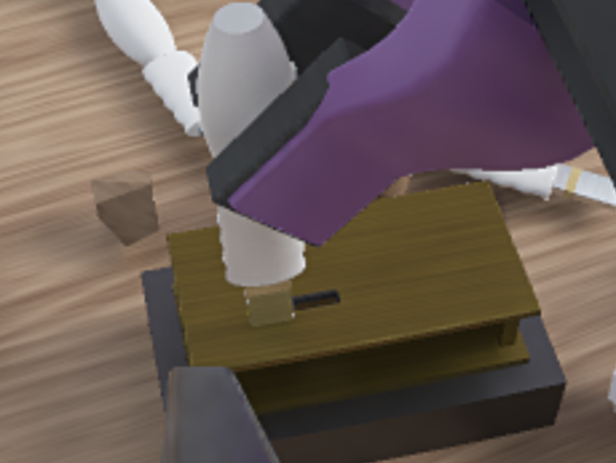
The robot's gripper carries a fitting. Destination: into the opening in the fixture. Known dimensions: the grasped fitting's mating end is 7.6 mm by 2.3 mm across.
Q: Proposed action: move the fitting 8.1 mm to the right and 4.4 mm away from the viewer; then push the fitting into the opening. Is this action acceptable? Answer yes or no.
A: No. Swing the fitting's rear end 5° away from the viewer, pivoting on its leading end. Then make that move, and guide it straight in.
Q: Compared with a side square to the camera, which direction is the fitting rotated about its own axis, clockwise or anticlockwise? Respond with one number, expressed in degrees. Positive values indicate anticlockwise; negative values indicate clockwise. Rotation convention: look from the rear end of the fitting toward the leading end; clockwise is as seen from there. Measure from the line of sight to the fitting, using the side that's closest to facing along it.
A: 5
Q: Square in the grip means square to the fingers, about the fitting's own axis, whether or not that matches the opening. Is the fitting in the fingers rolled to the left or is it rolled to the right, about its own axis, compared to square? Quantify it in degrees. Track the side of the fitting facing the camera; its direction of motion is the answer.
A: 0°
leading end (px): (270, 318)
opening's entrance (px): (315, 300)
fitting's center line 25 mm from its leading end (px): (262, 237)
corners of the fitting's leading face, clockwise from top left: (248, 317), (290, 309), (293, 319), (250, 327)
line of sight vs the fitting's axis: 32°
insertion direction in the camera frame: [0.04, 0.68, 0.73]
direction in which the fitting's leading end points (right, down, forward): [0.08, 0.61, 0.79]
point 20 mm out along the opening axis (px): (316, 228)
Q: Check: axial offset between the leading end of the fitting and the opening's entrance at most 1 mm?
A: yes
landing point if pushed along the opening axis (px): (270, 320)
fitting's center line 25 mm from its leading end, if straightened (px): (267, 227)
